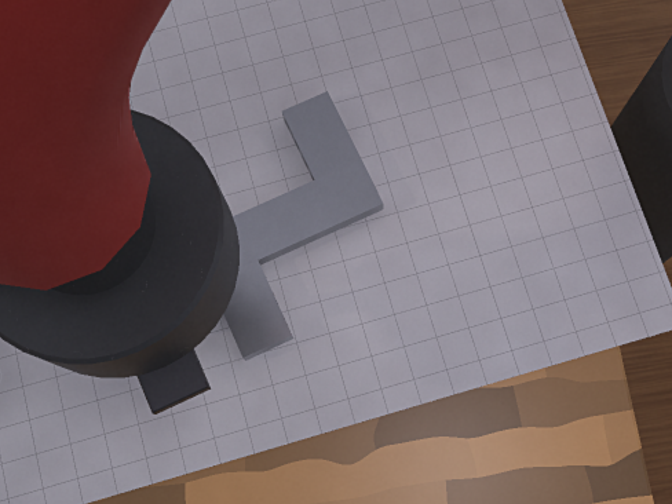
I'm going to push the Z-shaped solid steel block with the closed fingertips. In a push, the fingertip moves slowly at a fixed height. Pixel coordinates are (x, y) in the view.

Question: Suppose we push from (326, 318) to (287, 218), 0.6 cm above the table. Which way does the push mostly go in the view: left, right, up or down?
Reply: up

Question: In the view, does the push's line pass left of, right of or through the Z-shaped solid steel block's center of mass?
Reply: Through it

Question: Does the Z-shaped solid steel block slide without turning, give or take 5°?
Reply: Yes.
